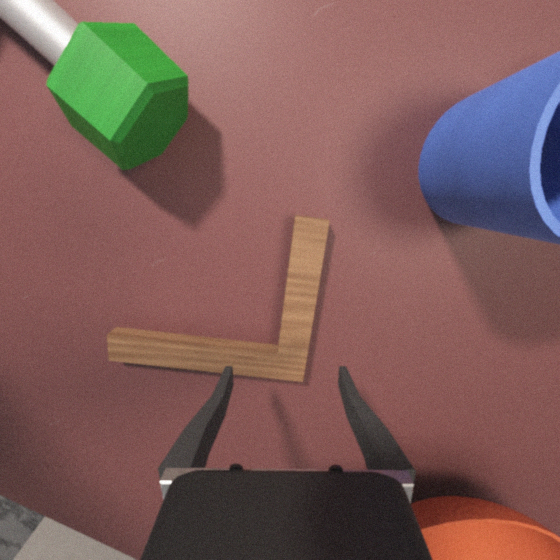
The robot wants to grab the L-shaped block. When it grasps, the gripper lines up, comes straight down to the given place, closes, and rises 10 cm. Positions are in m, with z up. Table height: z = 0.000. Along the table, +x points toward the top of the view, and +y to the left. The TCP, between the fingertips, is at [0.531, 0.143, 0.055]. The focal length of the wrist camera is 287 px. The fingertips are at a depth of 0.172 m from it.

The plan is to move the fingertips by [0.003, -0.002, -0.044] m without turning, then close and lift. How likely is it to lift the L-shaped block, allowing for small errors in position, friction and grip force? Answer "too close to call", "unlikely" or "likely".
too close to call
